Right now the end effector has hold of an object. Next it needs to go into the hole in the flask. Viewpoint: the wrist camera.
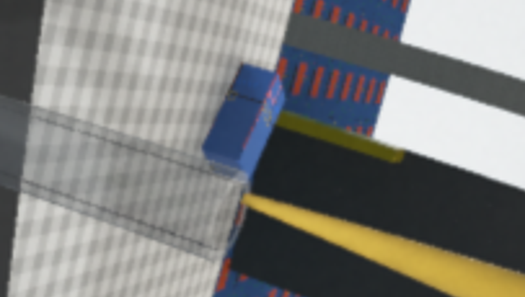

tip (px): (244, 198)
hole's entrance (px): (229, 217)
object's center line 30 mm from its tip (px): (456, 275)
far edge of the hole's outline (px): (239, 220)
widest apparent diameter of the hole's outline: 71 px
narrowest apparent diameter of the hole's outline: 22 px
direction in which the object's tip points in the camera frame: [-0.86, -0.35, 0.37]
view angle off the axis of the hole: 72 degrees
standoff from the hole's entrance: 2.5 mm
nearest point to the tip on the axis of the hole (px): (245, 222)
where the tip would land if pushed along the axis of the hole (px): (227, 192)
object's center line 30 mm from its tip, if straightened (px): (457, 273)
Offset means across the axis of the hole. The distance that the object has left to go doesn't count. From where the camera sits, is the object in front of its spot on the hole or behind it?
in front
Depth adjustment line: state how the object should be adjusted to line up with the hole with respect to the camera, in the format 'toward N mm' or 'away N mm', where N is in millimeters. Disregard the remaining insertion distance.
away 4.0 mm
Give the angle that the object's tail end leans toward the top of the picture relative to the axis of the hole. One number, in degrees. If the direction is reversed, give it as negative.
0
